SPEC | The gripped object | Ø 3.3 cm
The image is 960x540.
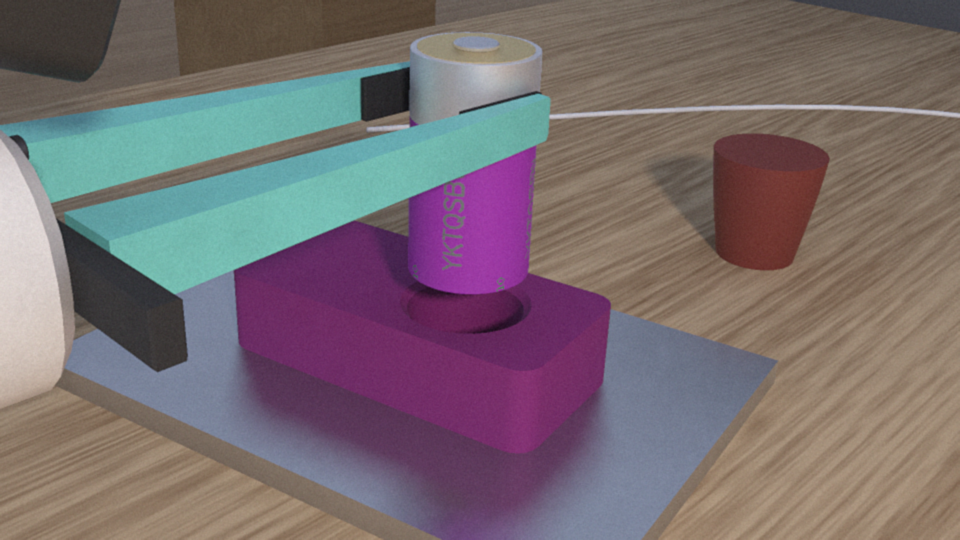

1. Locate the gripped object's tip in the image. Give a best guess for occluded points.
[468, 267]
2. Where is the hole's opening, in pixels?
[465, 301]
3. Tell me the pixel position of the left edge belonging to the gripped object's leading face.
[408, 265]
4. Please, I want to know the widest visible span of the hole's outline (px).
117 px
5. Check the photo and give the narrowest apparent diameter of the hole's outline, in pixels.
54 px
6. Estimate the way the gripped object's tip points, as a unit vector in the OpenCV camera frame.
[-0.04, 0.90, 0.43]
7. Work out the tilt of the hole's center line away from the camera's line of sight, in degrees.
62.6 degrees
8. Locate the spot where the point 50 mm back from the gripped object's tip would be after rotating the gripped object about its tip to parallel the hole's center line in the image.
[474, 89]
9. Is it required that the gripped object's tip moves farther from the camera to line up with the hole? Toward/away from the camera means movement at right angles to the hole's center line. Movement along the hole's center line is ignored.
yes
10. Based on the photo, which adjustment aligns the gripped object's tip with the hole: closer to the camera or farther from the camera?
farther
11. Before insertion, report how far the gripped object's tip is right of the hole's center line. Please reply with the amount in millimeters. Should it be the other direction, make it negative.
0.3
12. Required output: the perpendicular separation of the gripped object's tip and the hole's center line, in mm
6.2 mm
